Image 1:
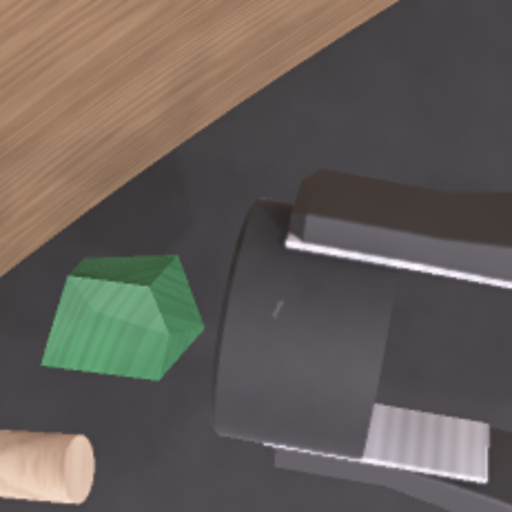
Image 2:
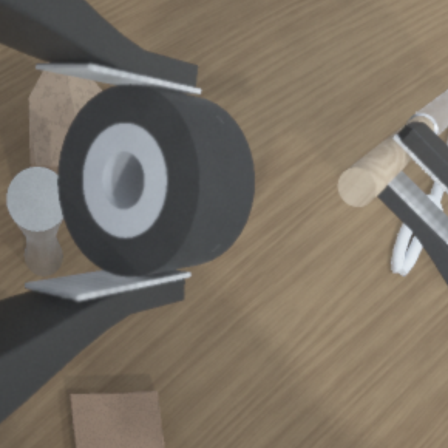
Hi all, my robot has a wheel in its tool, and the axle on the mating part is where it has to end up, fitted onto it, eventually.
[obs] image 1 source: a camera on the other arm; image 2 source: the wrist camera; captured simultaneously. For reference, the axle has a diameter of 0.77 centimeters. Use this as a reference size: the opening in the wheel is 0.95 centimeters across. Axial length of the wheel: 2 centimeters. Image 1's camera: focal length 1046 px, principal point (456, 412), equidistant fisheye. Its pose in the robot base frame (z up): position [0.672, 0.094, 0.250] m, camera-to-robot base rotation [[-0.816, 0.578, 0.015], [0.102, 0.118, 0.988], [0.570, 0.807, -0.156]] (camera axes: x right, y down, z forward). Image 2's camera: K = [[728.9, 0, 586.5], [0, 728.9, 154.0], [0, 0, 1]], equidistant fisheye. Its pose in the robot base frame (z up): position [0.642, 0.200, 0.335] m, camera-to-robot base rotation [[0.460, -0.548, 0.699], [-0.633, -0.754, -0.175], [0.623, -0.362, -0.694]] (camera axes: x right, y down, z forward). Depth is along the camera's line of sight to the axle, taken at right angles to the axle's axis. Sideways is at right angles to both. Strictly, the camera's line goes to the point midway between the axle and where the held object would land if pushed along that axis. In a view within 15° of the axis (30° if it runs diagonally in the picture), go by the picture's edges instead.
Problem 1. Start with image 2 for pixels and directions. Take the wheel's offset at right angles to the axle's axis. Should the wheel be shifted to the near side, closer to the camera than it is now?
Yes
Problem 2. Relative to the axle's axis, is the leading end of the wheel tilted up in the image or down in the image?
down
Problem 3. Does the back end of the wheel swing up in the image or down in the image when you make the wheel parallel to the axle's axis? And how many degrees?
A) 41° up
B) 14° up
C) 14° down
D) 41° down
C
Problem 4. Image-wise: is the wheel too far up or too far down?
Too far up
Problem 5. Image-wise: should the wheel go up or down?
Down
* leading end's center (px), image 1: (235, 315)
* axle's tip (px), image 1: (79, 469)
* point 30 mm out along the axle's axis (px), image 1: (339, 487)
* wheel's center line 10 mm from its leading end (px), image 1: (309, 328)
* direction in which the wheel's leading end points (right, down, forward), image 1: [-0.98, -0.17, -0.11]
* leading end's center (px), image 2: (185, 180)
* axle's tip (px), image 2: (356, 187)
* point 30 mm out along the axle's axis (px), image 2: (303, 236)
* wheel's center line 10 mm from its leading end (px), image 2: (155, 180)
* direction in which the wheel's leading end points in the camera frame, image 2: [0.04, 0.04, 1.00]
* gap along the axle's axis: 9.3 mm
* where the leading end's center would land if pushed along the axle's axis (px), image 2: (207, 169)
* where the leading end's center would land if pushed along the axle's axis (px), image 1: (170, 313)
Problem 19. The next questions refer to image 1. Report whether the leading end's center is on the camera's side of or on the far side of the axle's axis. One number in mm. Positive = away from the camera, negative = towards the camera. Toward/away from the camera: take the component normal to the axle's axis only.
25.4
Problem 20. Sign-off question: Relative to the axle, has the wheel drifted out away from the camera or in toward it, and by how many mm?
Out away from the camera, 25.4 mm
